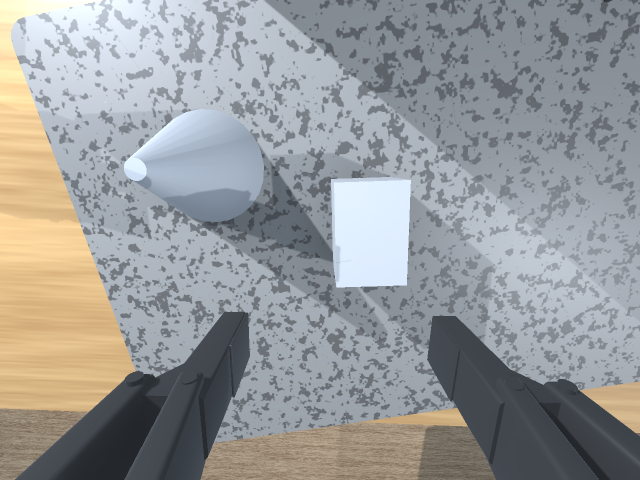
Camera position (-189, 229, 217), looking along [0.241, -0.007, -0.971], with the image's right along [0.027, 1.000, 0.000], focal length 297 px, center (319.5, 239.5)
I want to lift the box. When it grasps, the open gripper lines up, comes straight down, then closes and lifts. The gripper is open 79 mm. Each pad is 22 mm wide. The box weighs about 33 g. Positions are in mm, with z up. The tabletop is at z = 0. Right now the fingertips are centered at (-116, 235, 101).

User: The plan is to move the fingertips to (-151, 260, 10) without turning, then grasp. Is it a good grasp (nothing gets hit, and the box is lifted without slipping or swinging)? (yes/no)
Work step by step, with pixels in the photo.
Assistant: Open fingertips: (309, 219) and (421, 221)
Their height above the table: 10 mm
Way in: clear.
The fingers overlap it by 38 mm from their tips.
Width at the pads: 43 mm
Once gripped, the pads press on it head-on.
Weight: about 33 g
Center of mass: (365, 227), 2 mm horizontally from the middle of where it's gripped
The pads can hold that.
Answer: yes
